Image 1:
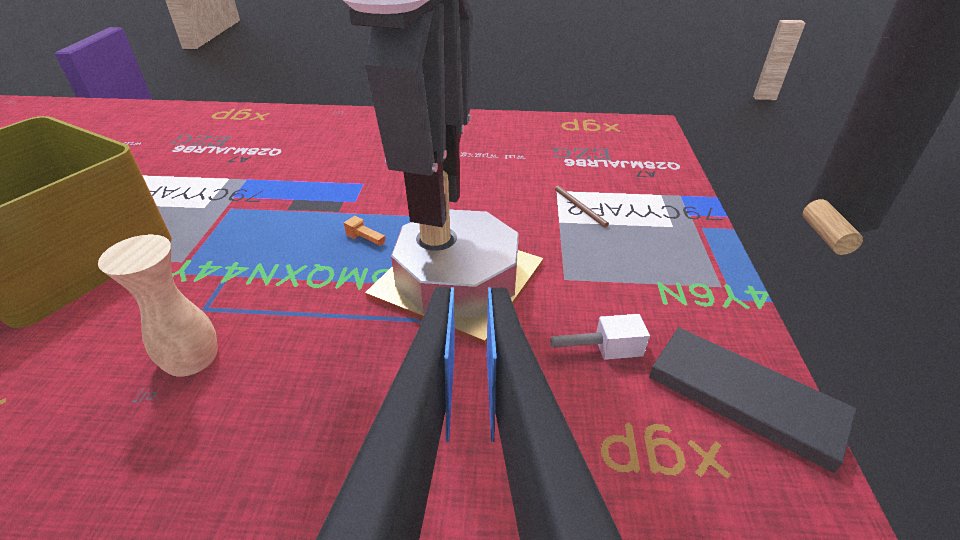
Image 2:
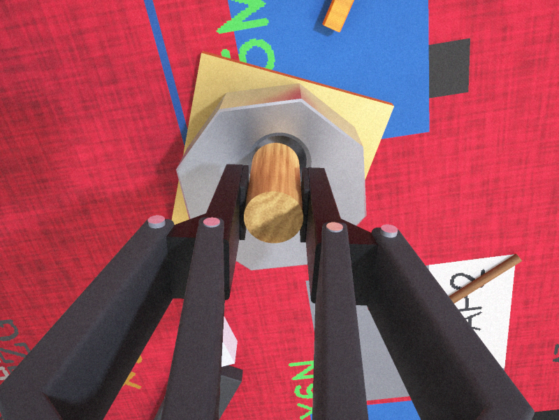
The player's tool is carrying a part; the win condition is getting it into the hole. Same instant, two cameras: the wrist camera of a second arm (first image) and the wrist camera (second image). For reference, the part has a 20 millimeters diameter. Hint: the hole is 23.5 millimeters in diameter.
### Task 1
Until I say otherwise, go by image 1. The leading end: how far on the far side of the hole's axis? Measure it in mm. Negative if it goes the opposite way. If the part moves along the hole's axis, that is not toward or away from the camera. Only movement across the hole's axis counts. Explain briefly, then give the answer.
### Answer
Image 1: leading end at (435, 236), hole at (436, 238)
Image 2: leading end at (275, 165), hole at (279, 163)
Let g be the gap along the axis, d the offset away from image 1's camera, and s the offset to the right in image 1
s ≈ -0.7 mm
In image 1 it looks 1.0 mm out along the axis: 0.81 g + 0.59 d = 1.0
In image 2 it looks -1.6 mm across the axis (right is positive): 0.94 d + 0.34 s = -1.6
Solving: g = 2.3 mm, d = -1.4 mm
So: -1.4
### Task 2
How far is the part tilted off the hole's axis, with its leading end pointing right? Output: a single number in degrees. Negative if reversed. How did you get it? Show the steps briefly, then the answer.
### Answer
Leading end at (435, 236)
10 mm back along its center line: (434, 224)
If it were straight, that would be at (434, 224)
The difference has a component of 0.0 px right
At about 1.54 px/mm, that's 0.0 / 1.54 = 0.0 mm
Its rear end leans asin(0.0 / 10) = 0° that way
So: 0
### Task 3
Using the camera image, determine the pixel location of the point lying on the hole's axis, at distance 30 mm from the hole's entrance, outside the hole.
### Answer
(434, 199)
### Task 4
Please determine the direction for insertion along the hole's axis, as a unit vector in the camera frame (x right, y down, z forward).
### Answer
[0.00, 0.77, 0.64]
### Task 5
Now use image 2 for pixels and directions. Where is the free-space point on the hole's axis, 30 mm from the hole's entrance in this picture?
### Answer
(278, 195)
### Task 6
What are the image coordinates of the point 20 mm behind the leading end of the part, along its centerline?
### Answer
(274, 185)
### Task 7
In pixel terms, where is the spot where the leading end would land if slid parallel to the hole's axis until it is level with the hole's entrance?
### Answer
(275, 163)
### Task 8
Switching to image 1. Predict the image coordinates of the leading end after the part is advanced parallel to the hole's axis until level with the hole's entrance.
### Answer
(435, 239)
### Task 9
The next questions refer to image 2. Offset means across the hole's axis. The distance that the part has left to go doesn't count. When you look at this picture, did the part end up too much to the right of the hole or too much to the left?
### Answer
left
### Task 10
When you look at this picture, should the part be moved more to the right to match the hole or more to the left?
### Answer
right
